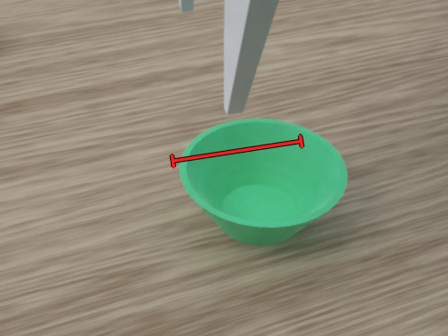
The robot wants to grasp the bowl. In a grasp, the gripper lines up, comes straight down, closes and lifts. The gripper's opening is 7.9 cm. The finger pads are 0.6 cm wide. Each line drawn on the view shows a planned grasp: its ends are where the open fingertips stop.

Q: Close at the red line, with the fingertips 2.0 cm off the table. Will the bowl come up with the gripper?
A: No
